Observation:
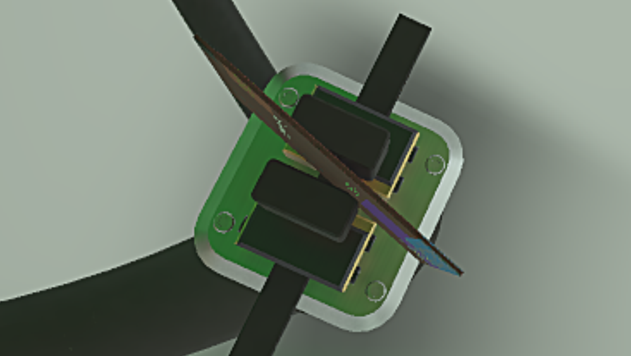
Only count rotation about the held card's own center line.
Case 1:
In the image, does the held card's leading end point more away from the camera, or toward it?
toward
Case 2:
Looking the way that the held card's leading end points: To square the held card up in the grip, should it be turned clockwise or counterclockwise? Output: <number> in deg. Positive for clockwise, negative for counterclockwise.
16.5
